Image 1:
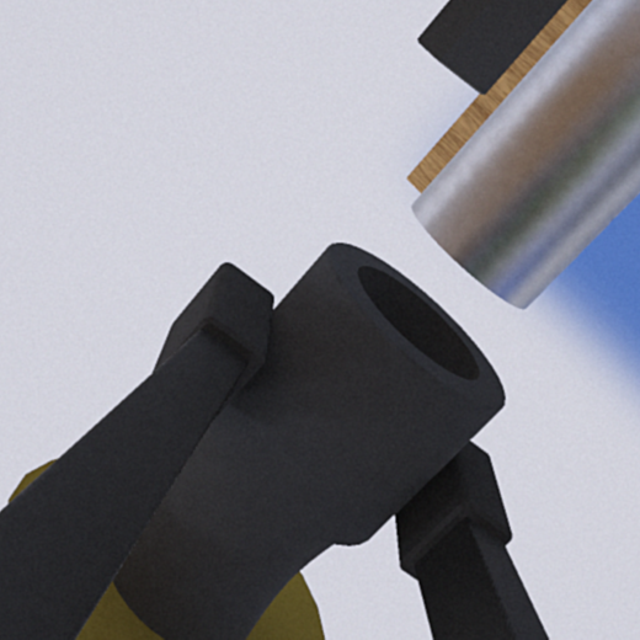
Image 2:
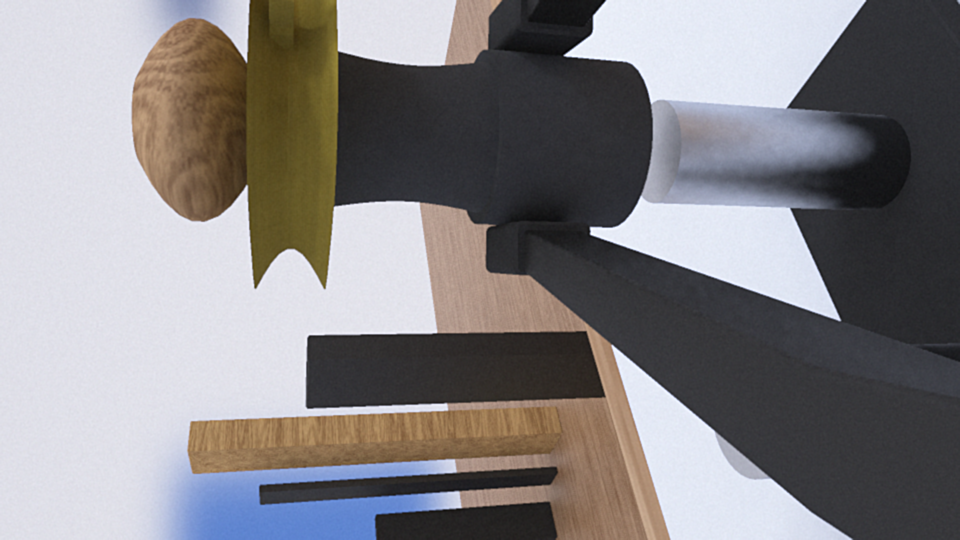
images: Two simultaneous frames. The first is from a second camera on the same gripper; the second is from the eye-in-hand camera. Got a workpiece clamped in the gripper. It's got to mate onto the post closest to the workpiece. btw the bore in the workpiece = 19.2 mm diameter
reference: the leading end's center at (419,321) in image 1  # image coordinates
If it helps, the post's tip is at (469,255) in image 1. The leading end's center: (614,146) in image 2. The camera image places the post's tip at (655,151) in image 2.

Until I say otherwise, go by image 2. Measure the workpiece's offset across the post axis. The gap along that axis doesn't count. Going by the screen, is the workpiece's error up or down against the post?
The error is up on the screen.
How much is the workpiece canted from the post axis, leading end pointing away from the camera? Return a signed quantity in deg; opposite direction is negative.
0
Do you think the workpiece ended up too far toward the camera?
Yes
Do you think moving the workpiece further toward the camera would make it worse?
Yes
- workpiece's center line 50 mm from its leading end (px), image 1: (173,583)
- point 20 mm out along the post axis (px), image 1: (361,371)
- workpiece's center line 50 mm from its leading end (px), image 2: (315,129)
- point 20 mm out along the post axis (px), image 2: (549,146)
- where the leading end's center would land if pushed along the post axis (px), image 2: (664,148)
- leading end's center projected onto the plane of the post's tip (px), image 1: (472,264)
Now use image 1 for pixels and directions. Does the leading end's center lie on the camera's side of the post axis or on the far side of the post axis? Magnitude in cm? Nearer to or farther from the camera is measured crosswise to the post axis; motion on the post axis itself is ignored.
camera's side, 0.31 cm
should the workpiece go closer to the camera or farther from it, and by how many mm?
farther from the camera, 3.1 mm
